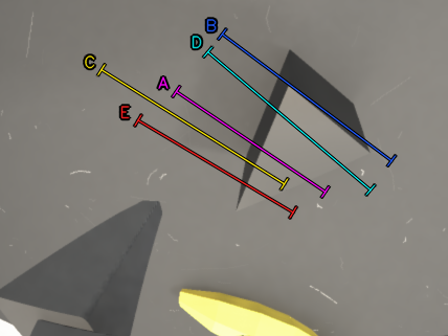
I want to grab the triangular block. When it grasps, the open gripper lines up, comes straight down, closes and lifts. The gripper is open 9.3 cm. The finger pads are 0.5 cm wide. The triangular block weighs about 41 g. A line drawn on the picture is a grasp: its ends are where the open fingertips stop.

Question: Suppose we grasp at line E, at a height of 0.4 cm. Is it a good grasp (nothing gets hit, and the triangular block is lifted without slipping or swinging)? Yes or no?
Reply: No
